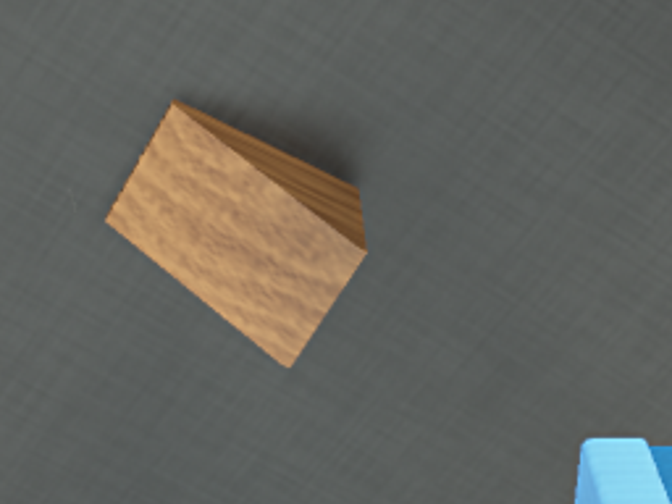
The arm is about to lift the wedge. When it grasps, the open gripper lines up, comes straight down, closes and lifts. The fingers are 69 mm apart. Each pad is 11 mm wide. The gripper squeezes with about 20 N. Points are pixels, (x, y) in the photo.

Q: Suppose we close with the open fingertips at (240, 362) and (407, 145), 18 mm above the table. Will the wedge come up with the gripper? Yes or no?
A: Yes
